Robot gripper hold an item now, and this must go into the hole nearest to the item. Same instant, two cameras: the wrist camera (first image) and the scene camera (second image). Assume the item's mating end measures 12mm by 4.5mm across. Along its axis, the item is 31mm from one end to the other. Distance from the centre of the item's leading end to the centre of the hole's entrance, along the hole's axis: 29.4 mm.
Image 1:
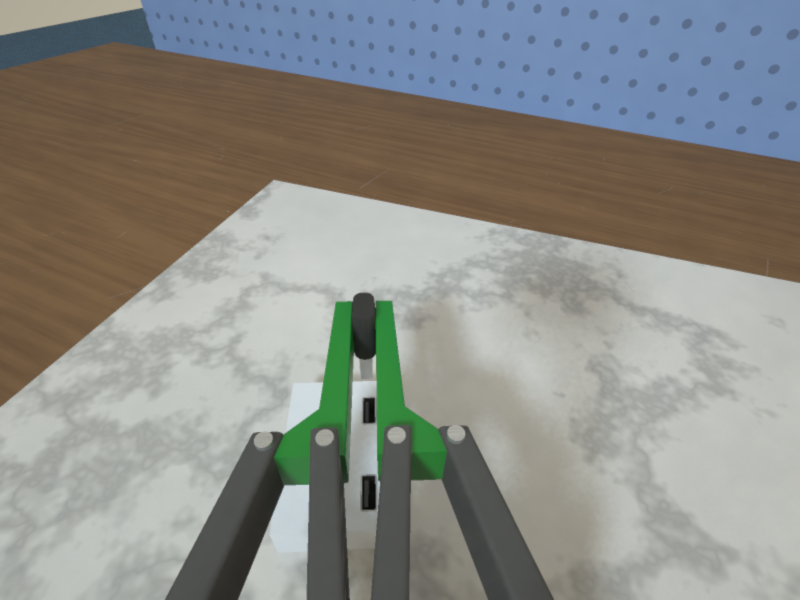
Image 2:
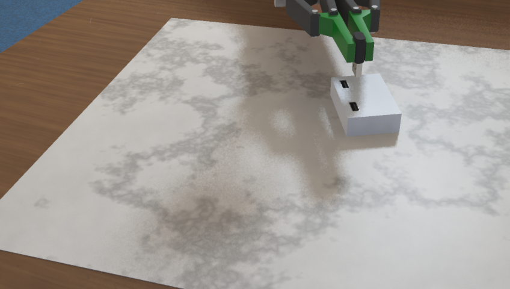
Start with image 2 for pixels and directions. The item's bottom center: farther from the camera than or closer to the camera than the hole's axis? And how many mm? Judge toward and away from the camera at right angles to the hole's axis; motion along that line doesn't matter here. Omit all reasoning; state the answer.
farther, 0.3 mm

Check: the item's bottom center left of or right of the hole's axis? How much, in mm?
0.0 mm
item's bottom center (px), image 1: (366, 366)
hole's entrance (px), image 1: (369, 410)
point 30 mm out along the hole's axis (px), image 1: (366, 364)
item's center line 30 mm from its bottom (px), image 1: (363, 308)
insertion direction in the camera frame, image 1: [-0.02, 0.74, 0.67]
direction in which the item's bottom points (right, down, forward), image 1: [-0.02, 0.74, 0.67]
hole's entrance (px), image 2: (354, 106)
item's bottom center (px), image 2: (356, 73)
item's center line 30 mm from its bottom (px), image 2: (359, 37)
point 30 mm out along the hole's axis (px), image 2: (356, 72)
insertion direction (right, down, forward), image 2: [0.03, 0.81, 0.59]
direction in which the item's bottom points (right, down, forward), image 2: [0.03, 0.81, 0.59]
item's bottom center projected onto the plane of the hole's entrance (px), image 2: (354, 106)
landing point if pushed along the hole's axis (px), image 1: (369, 410)
